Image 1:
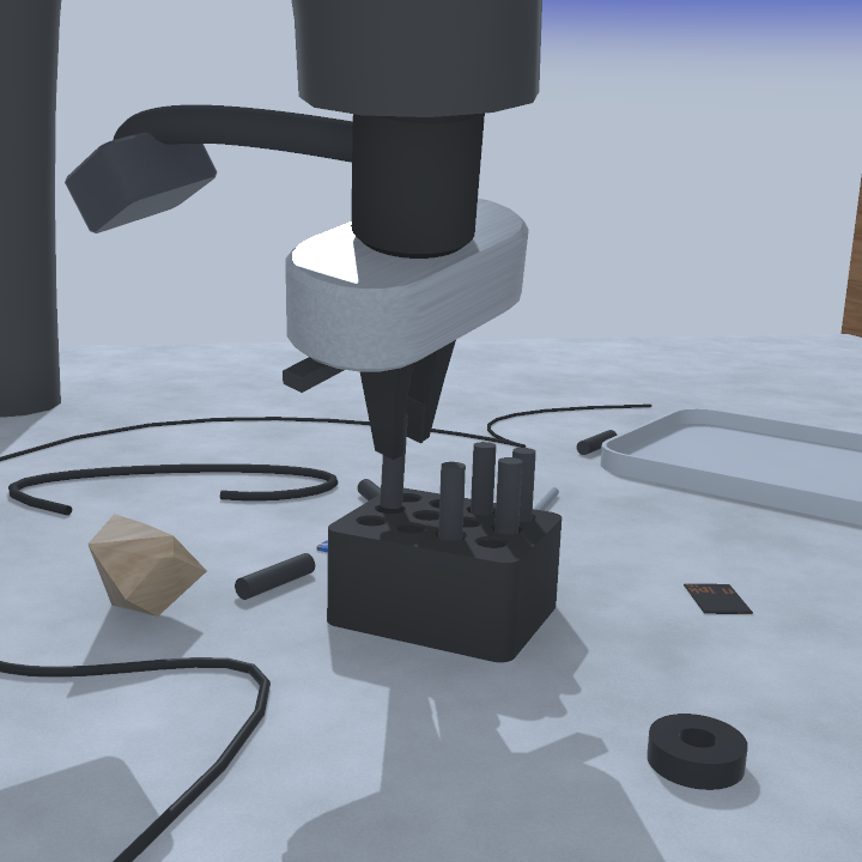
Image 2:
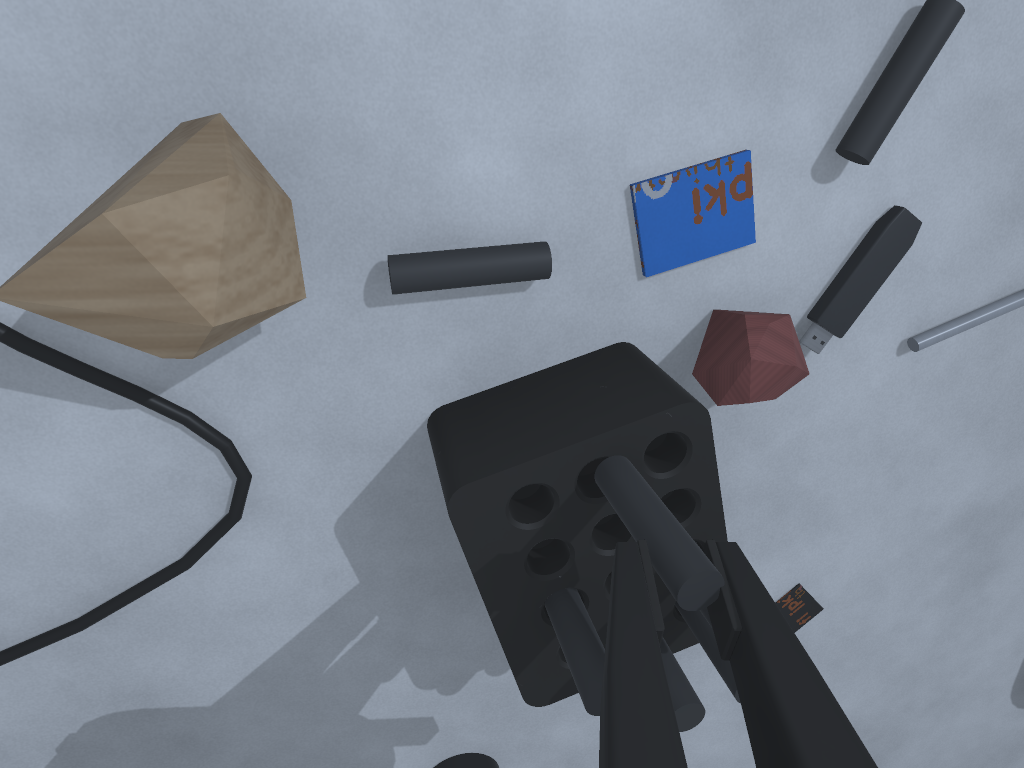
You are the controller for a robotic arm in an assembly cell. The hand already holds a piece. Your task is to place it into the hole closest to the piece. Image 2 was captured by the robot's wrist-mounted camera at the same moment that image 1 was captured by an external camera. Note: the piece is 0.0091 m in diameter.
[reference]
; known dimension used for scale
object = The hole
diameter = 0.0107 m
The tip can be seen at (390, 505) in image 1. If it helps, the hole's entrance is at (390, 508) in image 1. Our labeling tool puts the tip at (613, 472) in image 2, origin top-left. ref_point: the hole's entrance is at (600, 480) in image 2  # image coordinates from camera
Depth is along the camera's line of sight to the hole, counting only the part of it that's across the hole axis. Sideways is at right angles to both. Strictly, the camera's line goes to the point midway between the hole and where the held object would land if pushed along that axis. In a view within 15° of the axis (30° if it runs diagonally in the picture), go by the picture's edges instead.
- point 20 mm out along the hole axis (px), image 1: (391, 460)
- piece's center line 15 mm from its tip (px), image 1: (393, 469)
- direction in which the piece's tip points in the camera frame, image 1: [-0.07, 0.97, 0.24]
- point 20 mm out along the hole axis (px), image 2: (636, 535)
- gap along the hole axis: 0.3 mm
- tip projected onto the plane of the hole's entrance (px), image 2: (612, 471)
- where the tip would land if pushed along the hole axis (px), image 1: (390, 506)
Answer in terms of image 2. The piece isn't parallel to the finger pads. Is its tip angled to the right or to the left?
left
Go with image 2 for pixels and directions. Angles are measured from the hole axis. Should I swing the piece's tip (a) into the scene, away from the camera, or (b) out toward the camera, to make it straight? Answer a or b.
a
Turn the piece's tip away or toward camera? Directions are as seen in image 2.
away
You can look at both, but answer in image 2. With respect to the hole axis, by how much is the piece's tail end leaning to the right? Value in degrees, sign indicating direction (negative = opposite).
0.9
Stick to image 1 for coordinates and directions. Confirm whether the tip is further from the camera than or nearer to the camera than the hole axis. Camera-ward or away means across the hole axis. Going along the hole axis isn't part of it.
further
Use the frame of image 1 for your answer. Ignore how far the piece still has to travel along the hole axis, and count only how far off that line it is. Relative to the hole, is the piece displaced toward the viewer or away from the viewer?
Away from the viewer
